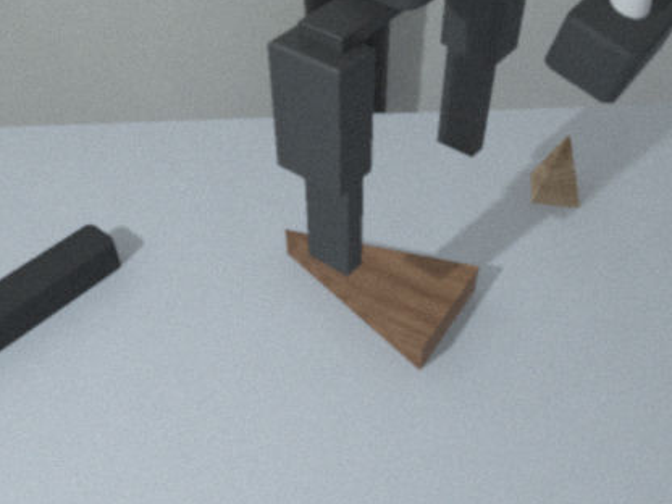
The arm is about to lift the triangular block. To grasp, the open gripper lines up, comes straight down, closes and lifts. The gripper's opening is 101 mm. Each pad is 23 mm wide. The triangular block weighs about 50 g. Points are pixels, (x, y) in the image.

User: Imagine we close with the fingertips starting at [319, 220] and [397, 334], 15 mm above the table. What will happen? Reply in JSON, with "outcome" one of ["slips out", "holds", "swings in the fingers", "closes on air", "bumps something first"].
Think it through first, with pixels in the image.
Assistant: Way in: a finger hits the triangular block at [400, 328].
Answer: {"outcome": "bumps something first"}
